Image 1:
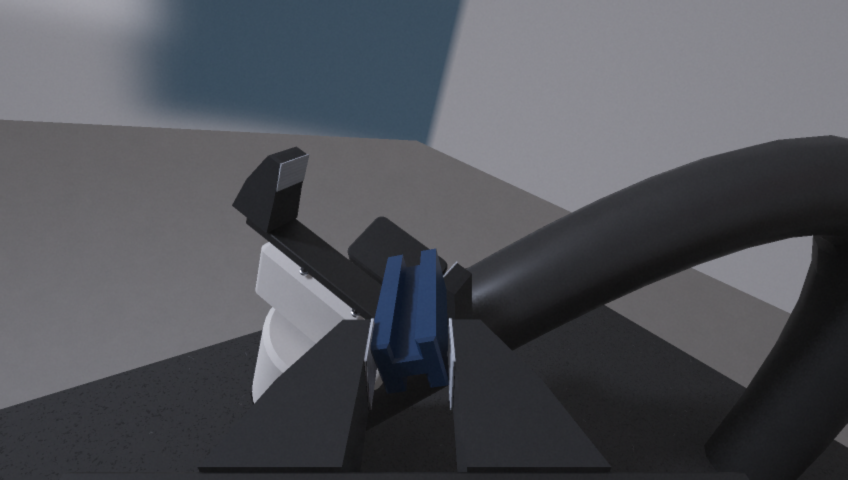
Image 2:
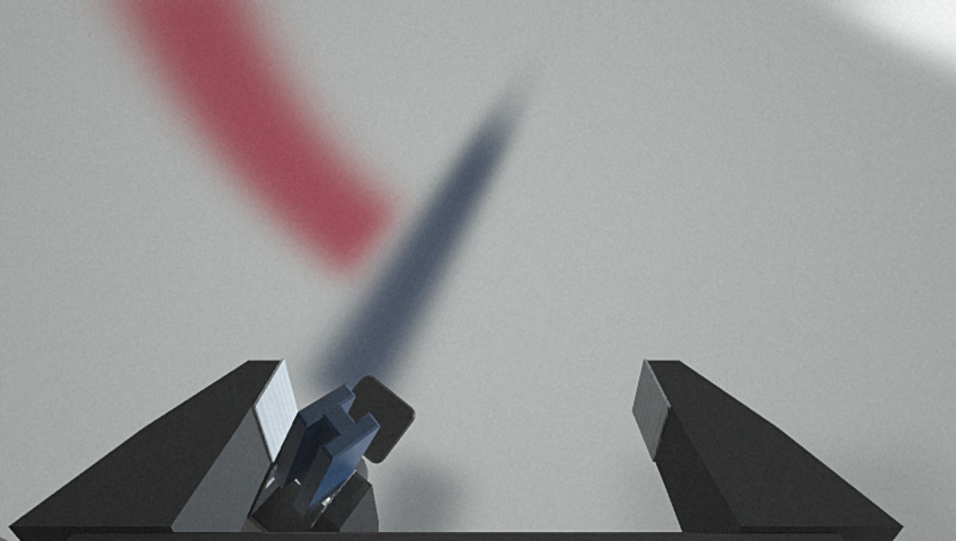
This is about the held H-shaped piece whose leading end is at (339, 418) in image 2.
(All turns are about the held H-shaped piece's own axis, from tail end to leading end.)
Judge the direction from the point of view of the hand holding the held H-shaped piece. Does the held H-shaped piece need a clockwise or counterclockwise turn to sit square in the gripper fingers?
clockwise

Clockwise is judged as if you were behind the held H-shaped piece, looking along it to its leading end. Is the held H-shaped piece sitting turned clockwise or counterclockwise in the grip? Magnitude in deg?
counterclockwise, 13.2°
